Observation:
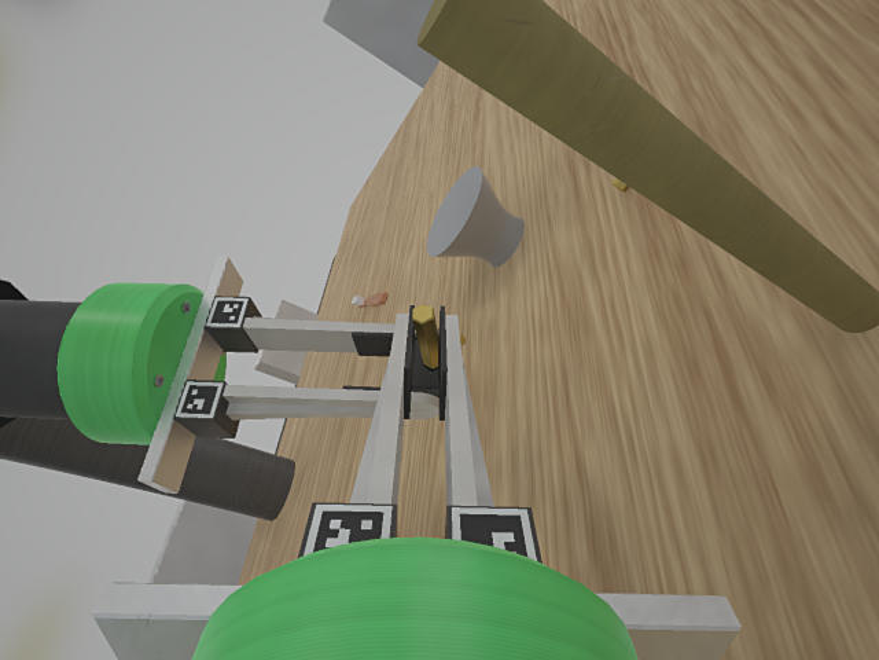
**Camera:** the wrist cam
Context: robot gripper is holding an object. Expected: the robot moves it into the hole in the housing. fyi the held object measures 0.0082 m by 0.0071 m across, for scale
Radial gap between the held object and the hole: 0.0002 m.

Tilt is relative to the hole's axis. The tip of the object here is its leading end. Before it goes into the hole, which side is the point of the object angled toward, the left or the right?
It's angled toward the right.

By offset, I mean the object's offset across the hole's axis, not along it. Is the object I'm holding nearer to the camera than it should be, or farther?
It's nearer than it should be.

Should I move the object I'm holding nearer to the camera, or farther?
I should move it farther.
